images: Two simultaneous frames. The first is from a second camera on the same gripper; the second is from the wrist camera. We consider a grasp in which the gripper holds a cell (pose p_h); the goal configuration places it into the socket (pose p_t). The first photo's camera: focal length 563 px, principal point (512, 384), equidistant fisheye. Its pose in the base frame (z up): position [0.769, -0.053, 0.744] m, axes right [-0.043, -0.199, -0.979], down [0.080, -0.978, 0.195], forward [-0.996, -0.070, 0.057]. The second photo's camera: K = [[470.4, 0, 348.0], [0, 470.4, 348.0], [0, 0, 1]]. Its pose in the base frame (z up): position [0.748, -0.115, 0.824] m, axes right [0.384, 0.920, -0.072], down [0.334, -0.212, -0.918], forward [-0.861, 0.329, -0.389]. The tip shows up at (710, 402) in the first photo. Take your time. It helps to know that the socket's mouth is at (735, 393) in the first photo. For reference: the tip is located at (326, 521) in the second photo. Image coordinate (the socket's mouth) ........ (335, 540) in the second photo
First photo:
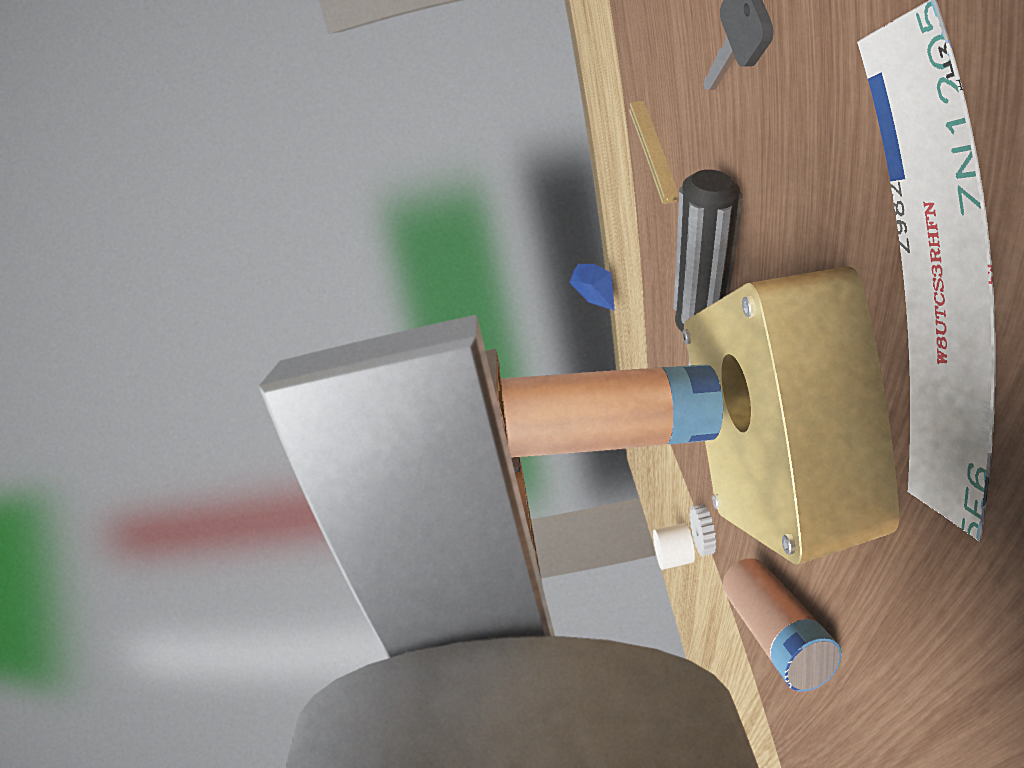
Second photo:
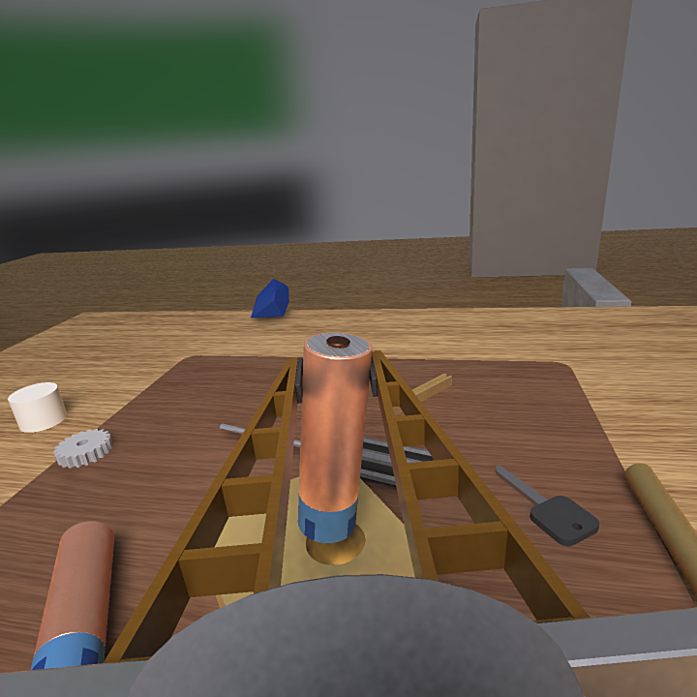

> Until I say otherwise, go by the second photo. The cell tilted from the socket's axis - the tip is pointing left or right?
Left

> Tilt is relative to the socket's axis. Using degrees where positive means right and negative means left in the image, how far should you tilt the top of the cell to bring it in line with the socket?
-8°

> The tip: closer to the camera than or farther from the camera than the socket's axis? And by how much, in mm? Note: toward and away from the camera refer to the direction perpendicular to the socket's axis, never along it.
2.9 mm farther
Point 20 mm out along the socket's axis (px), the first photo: (666, 408)
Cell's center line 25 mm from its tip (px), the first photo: (622, 409)
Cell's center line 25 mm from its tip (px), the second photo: (330, 465)
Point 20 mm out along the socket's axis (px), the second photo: (330, 496)
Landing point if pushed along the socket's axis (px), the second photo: (328, 535)
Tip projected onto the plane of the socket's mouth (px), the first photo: (732, 397)

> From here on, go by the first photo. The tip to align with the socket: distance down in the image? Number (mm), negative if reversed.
-0.9

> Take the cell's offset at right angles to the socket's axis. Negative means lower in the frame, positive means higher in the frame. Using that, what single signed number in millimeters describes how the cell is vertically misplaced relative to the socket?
-0.9 mm

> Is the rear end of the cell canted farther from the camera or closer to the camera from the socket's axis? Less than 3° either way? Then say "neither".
Closer

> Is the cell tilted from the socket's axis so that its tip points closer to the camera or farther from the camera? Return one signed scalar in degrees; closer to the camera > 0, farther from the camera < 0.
-4
